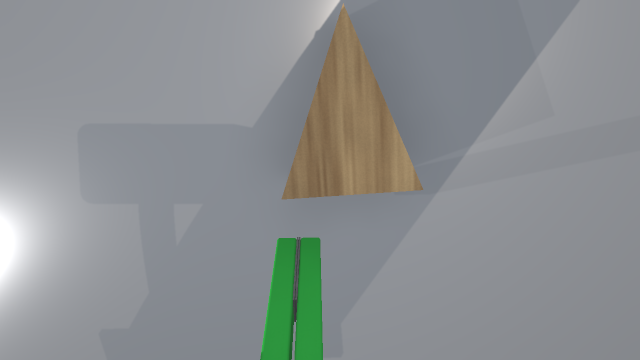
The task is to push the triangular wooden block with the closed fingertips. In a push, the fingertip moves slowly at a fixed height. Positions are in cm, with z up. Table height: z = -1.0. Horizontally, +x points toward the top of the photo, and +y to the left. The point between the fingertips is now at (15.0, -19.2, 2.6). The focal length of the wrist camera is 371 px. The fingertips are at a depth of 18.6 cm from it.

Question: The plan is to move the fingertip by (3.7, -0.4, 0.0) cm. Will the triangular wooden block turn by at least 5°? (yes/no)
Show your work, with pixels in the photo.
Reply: The push goes from (299, 247) to (306, 175).
In the photo, it goes mostly up.
The center of mass is at (345, 130). Projected to the push's height, it's at (348, 134).
The push's line passes left of the center of mass.
Pushing up, left of the center of mass, turns it clockwise.
Answer: yes

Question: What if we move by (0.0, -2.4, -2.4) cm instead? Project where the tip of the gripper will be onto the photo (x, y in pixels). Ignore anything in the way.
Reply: (343, 230)

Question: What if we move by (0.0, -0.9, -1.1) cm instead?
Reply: (317, 238)

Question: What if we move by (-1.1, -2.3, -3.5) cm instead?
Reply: (341, 240)
